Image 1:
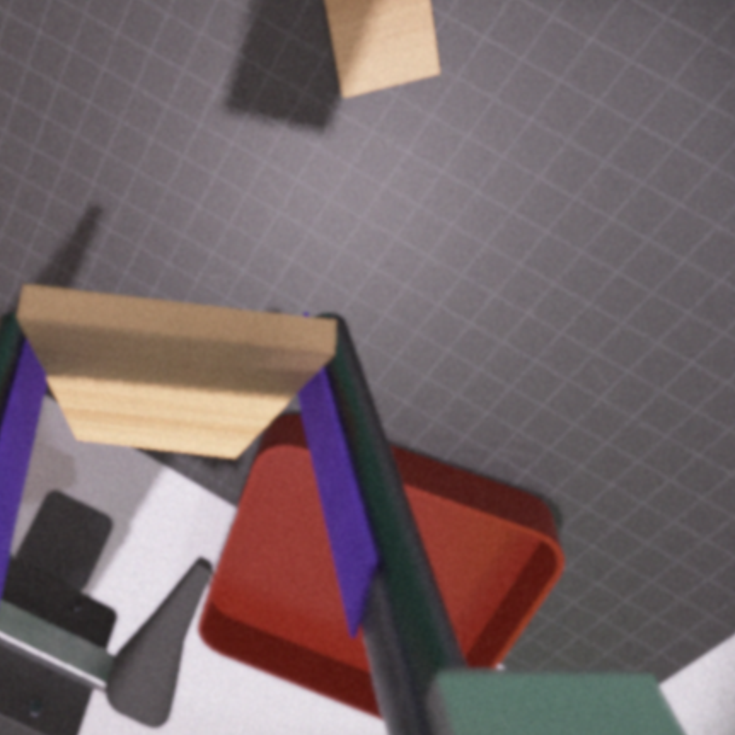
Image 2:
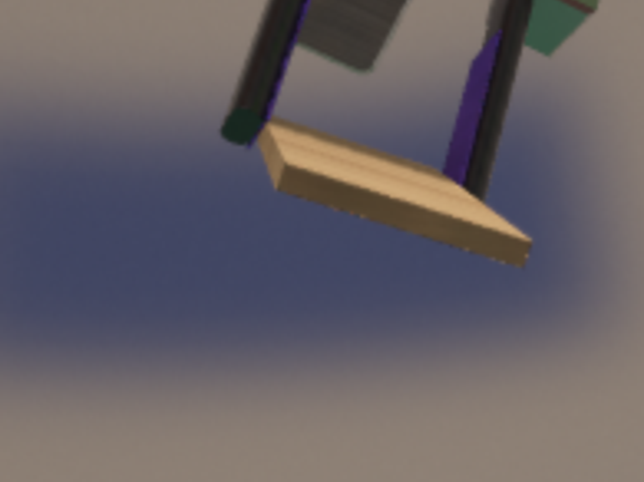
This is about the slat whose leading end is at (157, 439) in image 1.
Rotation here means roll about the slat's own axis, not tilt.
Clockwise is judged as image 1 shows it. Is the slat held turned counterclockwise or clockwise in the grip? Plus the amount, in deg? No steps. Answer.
Clockwise, 6°
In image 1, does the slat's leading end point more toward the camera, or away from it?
Away
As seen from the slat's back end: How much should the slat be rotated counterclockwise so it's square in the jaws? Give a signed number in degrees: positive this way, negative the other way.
6
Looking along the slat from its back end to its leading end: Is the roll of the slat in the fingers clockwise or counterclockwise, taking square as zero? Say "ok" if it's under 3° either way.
Clockwise
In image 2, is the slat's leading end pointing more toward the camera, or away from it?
Toward
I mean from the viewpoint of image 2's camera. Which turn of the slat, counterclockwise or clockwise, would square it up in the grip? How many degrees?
Clockwise, 6°
